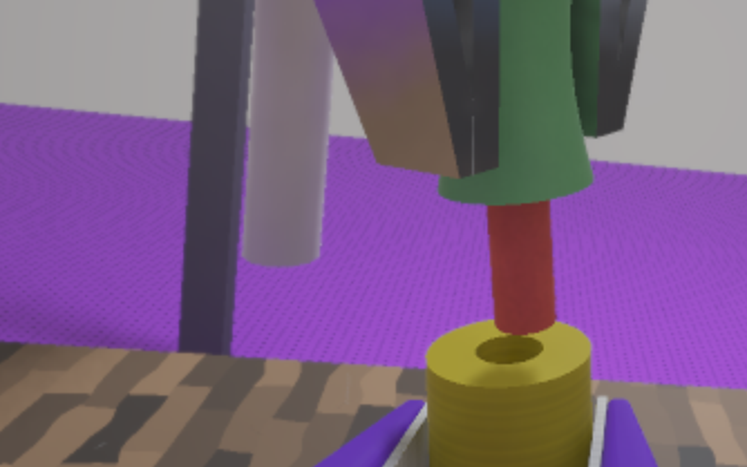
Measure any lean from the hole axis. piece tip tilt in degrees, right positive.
2

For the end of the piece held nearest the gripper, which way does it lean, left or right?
left

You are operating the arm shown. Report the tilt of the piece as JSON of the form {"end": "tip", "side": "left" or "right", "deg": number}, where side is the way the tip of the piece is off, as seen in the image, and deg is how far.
{"end": "tip", "side": "right", "deg": 2}

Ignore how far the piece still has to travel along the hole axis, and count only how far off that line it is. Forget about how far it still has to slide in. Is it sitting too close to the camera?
Yes

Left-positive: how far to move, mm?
2 mm

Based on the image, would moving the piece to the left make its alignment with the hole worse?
No
